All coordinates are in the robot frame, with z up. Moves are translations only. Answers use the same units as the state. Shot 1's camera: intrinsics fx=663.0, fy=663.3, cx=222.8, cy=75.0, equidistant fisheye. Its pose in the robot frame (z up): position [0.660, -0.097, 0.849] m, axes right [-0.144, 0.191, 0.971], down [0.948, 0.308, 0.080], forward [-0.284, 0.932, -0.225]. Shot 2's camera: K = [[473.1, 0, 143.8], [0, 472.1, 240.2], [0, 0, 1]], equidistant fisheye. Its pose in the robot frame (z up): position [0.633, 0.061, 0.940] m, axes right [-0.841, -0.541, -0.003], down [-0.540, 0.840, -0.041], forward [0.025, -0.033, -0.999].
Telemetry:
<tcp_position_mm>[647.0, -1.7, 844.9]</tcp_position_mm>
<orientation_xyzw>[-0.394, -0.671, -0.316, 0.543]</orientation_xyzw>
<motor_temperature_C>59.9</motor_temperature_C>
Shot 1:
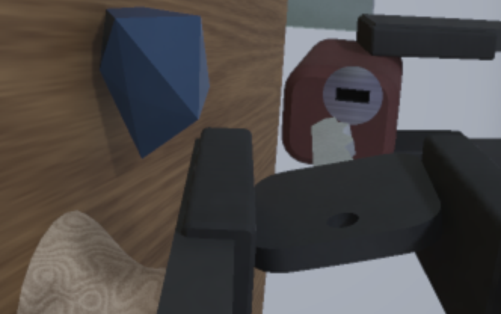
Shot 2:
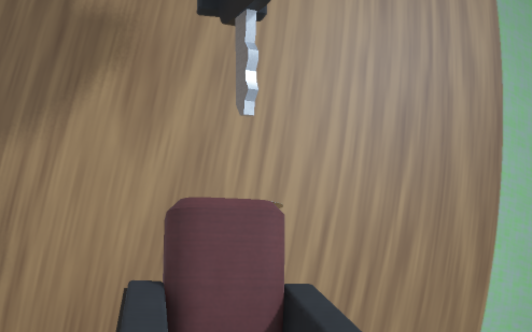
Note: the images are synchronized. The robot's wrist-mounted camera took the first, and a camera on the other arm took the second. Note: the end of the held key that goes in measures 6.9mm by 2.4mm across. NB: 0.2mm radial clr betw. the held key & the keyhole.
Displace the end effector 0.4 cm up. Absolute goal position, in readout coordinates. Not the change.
[647.0, -1.7, 848.9]
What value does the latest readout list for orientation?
[-0.394, -0.671, -0.316, 0.543]
